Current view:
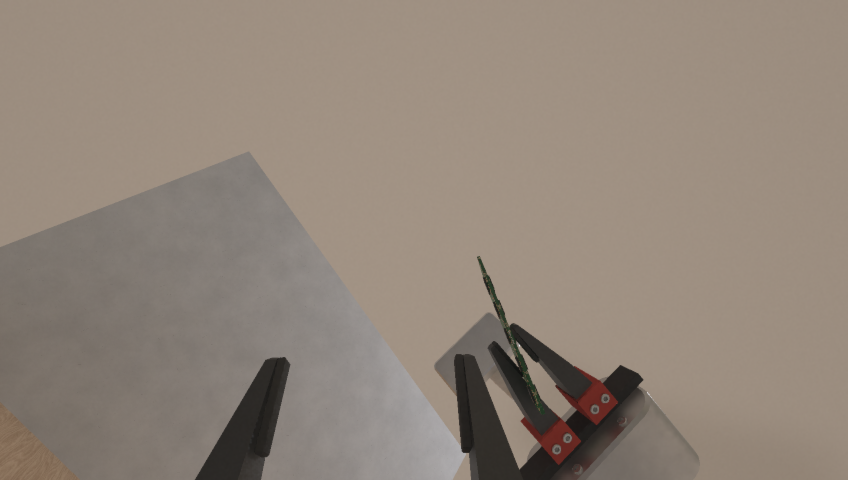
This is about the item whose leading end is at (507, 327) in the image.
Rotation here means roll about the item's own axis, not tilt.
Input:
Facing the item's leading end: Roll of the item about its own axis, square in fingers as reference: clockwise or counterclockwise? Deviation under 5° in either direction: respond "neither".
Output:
Clockwise
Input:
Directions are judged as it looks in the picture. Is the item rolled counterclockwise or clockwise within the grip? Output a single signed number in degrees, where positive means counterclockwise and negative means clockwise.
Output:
-23
